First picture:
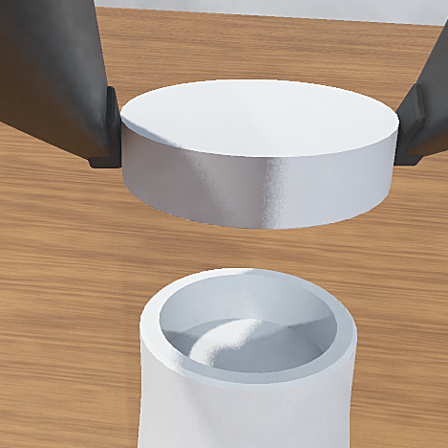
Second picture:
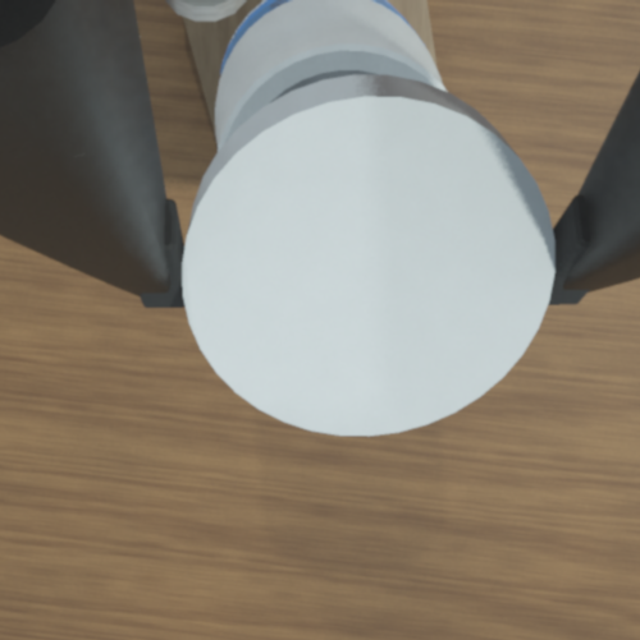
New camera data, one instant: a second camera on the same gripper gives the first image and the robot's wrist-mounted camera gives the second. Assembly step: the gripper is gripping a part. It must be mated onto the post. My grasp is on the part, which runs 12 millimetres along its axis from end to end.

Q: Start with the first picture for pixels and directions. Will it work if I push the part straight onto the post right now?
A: Yes. It's lined up and straight, so slide it straight on.
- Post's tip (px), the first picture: (247, 318)
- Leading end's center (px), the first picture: (253, 173)
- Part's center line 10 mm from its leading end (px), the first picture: (256, 122)
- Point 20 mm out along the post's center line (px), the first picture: (250, 232)
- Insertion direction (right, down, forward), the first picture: [0.01, 0.91, 0.41]
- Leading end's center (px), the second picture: (359, 248)
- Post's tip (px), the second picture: (342, 177)
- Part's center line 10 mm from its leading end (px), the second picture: (365, 276)
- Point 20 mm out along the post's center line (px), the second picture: (352, 217)
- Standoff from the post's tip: 32.4 mm
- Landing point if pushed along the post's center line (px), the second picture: (342, 177)
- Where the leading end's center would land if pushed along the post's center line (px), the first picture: (247, 317)

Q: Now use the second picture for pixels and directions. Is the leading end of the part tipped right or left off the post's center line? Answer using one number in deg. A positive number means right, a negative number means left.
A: 0

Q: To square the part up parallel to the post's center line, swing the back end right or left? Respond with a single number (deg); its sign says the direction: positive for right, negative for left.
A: 0
